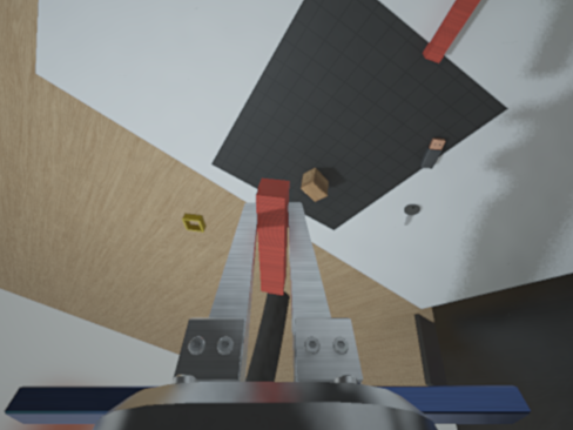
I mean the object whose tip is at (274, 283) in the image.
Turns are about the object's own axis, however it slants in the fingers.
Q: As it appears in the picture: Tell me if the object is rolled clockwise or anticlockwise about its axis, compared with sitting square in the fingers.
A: clockwise
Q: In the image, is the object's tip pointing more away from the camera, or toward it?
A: away
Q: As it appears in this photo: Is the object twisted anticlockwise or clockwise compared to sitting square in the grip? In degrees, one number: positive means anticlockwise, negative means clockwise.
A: -10
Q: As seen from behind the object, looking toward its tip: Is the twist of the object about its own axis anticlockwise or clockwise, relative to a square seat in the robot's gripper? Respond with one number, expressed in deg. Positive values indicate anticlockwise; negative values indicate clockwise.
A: -10
